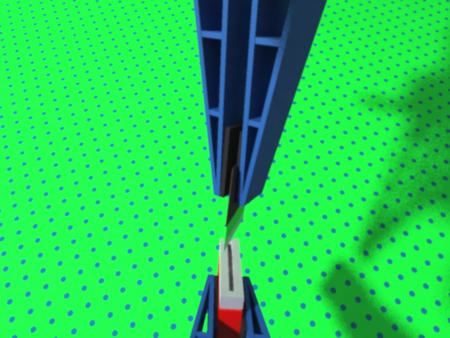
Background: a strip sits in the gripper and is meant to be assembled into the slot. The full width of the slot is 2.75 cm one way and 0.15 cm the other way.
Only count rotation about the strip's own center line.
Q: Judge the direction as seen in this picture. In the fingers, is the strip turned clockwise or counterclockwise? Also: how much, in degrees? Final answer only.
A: 16.2° counterclockwise

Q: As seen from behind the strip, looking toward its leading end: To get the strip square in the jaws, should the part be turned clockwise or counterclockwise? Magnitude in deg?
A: 16.2° clockwise

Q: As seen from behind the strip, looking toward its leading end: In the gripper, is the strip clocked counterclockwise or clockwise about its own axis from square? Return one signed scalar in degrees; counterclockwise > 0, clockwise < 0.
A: 16.2

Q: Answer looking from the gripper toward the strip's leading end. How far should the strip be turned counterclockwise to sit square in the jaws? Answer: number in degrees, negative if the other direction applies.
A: -16.2
